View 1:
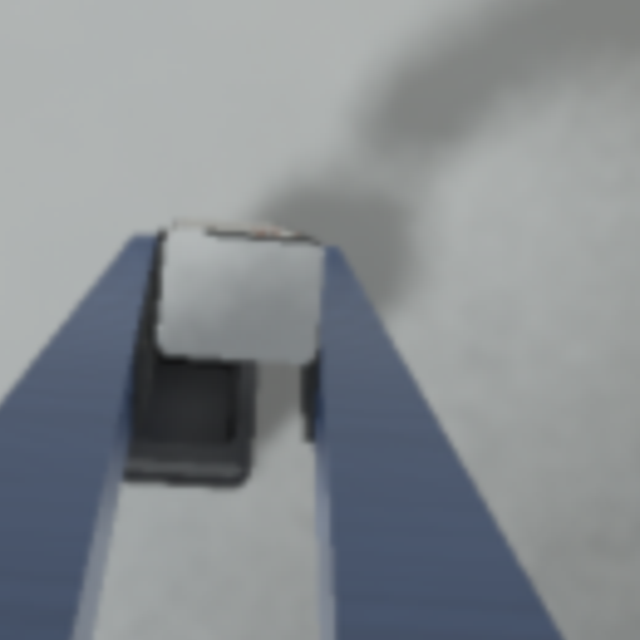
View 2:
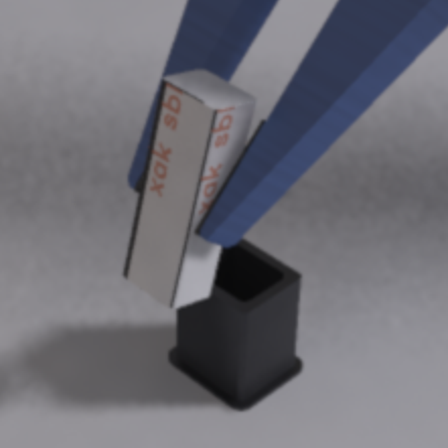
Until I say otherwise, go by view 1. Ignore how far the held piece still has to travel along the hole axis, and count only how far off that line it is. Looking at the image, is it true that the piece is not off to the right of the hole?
No
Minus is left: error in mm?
6.9 mm
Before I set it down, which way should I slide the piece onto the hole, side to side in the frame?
Left
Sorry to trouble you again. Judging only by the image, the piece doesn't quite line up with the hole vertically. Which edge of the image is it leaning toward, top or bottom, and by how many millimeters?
Top, 17.3 mm
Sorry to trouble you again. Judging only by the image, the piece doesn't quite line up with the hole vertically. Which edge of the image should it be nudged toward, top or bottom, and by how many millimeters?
Bottom, 17.3 mm
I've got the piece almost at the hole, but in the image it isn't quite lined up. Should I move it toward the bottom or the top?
bottom
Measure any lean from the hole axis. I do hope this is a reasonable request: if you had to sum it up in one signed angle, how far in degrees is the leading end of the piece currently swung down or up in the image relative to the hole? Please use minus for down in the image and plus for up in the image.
+15°
